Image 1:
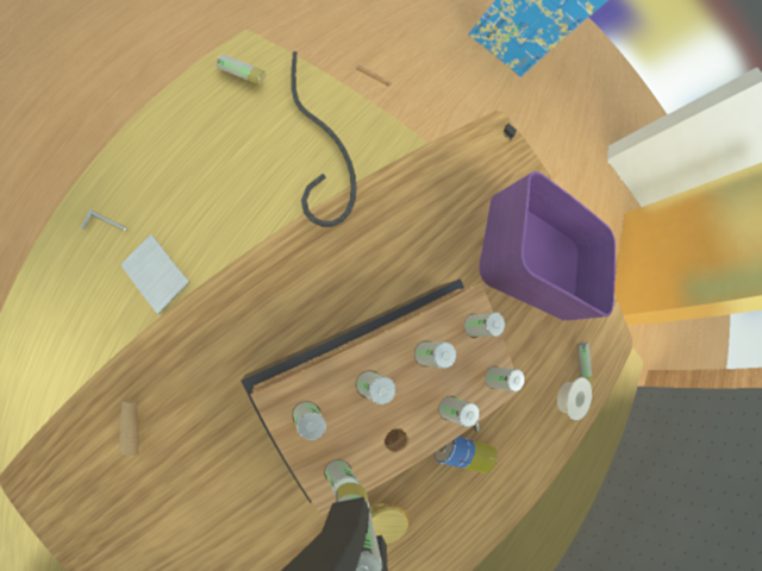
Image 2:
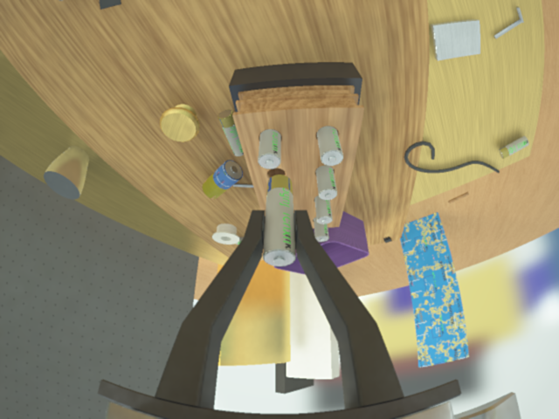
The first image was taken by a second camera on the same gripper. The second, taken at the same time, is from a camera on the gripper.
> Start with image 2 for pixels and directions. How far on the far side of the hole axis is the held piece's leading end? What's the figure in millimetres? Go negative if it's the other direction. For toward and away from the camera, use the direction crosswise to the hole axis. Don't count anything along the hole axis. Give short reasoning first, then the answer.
Image 2: tip at (279, 183), hole at (276, 174)
Image 1: tip at (350, 494), hole at (396, 440)
Let g be the gap along the axis, d the offset away from image 2's camera, and s the offset to the right in image 2
s ≈ 2.3 mm
In image 2 it looks 5.3 mm out along the axis: 0.76 g + 0.65 d - 0.01 s = 5.3
In image 1 it looks 33.4 mm across the axis (down is positive): -0.88 d - 0.48 s = 33.4
Solving: g = 40.5 mm, d = -39.2 mm
Answer: -39.2
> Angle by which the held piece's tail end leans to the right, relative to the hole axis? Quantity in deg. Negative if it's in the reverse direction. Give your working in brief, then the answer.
Tip at (279, 183)
50 mm back along its center line: (279, 258)
If it were straight, that would be at (279, 268)
The difference has a component of 0.6 px to the left
At about 2.21 px/mm, that's 0.6 / 2.21 = 0.3 mm
Its tail end leans asin(0.3 / 50) = 0° that way
Answer: 0
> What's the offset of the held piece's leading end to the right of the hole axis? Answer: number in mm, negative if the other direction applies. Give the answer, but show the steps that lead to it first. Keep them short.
Tip at (279, 183), hole at (276, 174)
Gap along the axis ≈ 40.6 mm
Pushed straight in, it lands at (279, 138)
Its miss has a component of 3.1 px to the right
Scale that way ≈ 1.34 px/mm
Offset = 3.1 / 1.34 = 2.3 mm
Answer: 2.3
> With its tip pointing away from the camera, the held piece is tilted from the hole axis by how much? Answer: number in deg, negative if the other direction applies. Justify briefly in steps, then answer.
If it were straight, the held piece would be seen about 52° from end-on
It's seen about 40° from end-on
Its tail end leans 52 - 40 = 12° nearer to the camera, so its tip points further from the camera
Answer: 12
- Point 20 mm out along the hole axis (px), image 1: (410, 451)
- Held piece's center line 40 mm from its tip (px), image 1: (357, 550)
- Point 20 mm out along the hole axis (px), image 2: (276, 194)
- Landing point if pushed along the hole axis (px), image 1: (333, 462)
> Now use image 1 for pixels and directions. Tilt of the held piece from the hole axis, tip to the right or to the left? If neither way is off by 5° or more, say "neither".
Right
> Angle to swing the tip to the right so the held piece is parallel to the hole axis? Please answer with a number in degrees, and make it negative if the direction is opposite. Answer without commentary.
-11
